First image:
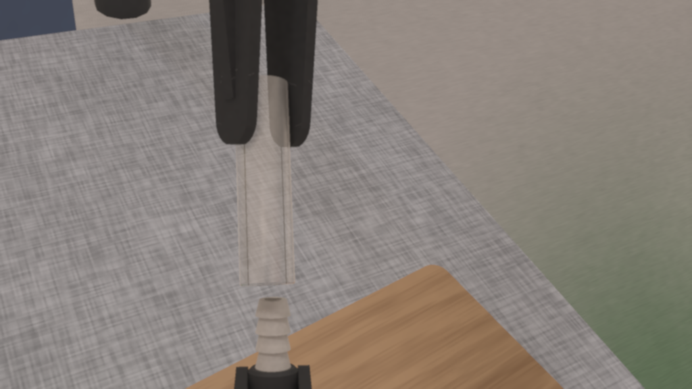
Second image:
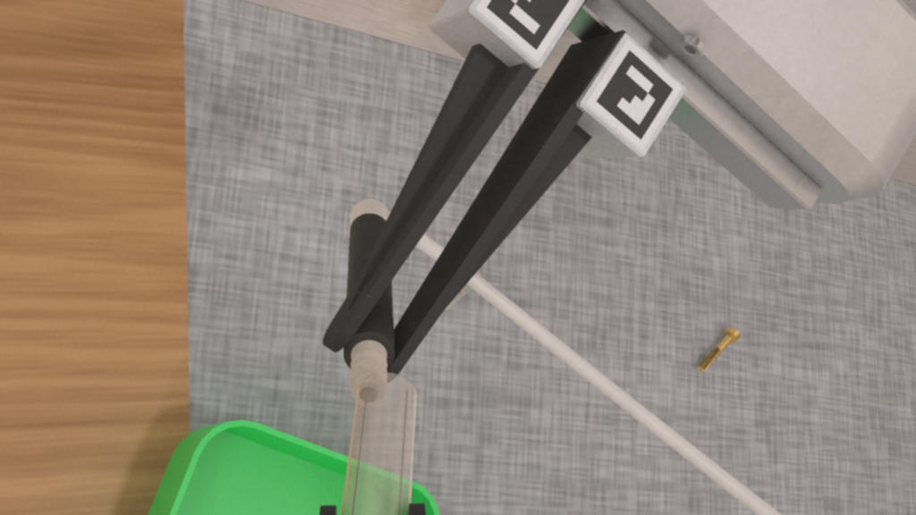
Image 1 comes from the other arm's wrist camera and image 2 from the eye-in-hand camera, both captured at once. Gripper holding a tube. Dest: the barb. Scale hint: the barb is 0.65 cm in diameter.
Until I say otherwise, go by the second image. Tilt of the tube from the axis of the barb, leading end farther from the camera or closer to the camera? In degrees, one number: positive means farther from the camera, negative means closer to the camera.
-9
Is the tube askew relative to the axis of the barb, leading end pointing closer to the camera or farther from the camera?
closer
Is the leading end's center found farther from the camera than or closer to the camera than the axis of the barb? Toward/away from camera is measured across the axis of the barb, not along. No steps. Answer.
closer
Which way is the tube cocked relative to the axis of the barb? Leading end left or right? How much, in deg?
right, 4 degrees
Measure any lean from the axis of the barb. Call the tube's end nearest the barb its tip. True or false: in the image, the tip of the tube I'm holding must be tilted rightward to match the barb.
False
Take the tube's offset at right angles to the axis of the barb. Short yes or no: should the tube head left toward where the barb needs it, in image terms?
Yes
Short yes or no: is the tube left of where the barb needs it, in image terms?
No
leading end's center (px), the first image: (267, 285)
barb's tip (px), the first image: (273, 299)
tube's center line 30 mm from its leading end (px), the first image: (262, 121)
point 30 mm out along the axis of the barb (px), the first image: (273, 135)
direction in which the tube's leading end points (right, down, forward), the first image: [0.05, 0.99, -0.15]
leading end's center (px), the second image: (387, 393)
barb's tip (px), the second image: (368, 394)
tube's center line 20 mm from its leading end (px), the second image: (378, 486)
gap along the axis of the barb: 3.1 mm
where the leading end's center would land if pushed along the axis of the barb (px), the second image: (386, 383)
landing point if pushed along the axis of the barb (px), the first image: (267, 302)
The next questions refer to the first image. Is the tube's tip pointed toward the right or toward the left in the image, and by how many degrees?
Toward the right, 2°
